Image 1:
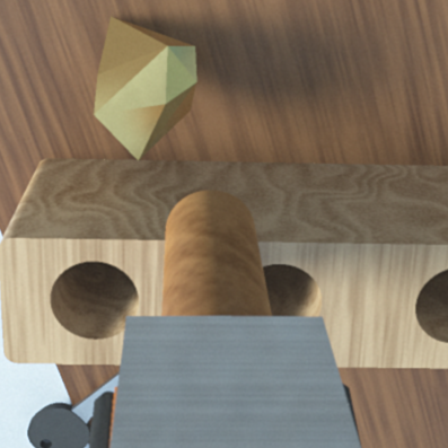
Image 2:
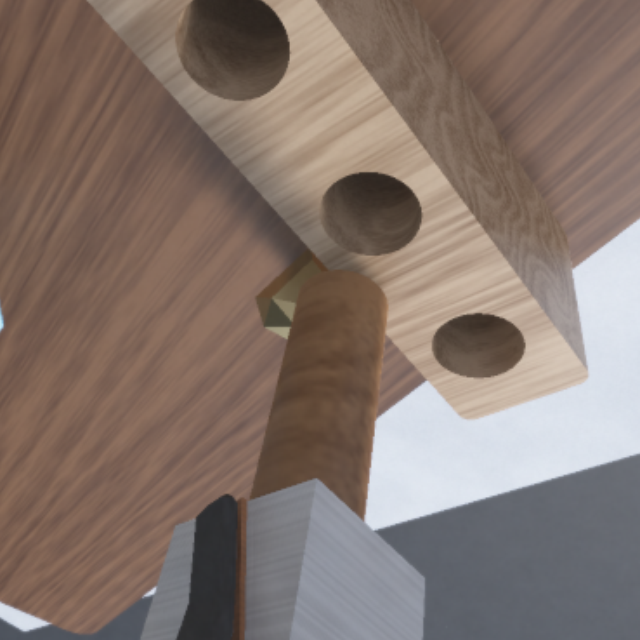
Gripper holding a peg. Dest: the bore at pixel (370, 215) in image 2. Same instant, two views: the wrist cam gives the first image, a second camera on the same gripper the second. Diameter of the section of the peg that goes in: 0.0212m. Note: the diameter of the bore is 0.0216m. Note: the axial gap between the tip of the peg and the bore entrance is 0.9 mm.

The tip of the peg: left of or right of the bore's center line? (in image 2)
Left
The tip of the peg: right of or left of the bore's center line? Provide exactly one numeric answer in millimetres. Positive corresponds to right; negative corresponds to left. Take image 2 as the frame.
-3
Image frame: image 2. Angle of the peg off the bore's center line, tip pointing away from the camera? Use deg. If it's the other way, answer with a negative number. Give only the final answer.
1
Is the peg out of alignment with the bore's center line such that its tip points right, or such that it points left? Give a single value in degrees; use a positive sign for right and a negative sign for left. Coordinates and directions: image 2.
1
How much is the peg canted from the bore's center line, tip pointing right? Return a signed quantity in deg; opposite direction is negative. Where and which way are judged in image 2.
1
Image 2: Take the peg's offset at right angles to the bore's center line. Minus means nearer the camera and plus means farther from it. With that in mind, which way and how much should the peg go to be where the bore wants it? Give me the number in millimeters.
-26 mm
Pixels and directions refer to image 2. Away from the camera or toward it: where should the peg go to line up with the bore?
Toward it
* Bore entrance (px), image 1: (277, 303)
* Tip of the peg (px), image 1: (210, 231)
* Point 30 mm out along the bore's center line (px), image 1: (290, 375)
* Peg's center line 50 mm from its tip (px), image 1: (218, 350)
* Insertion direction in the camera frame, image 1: [-0.03, -0.32, 0.95]
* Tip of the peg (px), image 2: (342, 305)
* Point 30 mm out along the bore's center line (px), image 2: (356, 312)
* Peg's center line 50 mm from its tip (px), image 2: (311, 483)
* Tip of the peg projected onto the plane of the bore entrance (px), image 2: (342, 302)
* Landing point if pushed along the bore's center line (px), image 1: (210, 229)
